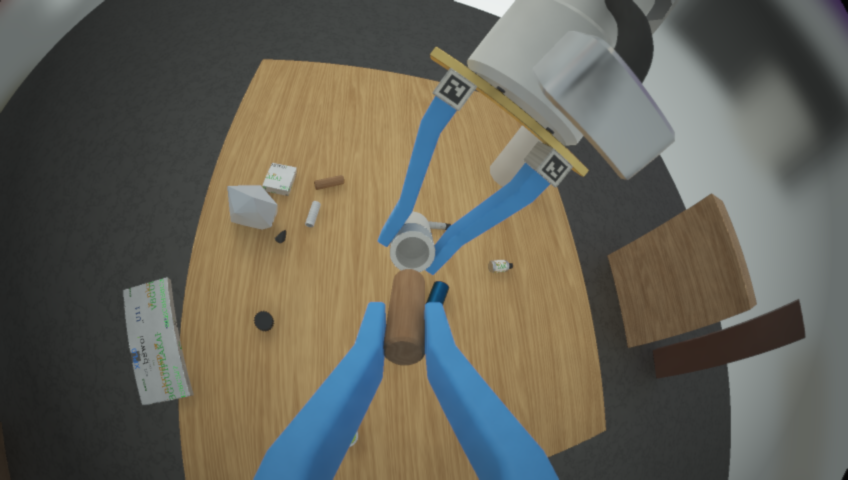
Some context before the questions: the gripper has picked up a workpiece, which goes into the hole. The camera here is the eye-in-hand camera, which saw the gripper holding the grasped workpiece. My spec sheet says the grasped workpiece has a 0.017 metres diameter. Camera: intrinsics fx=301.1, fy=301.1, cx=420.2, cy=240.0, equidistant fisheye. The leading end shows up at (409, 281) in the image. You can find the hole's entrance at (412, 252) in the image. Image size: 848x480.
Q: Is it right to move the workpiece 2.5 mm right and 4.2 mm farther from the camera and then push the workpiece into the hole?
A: Not yet. That move goes the wrong way. Tilt the workpiece's tail end 3 degrees right and 6 degrees closer to the camera, pivoting on its leading end. Move the workpiece 2.5 mm right and 4.2 mm closer to the camera. Then slide it straight in.
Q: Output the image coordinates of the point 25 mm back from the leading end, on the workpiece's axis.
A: (406, 310)
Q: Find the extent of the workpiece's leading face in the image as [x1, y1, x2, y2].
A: [395, 269, 422, 292]
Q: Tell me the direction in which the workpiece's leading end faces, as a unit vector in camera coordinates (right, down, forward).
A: [0.01, -0.43, 0.90]
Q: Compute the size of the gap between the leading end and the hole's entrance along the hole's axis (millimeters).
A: 30.3
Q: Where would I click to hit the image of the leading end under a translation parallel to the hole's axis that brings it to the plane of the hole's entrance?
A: (408, 259)
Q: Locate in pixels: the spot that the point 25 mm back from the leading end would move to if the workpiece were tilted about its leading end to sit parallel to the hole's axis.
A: (409, 305)
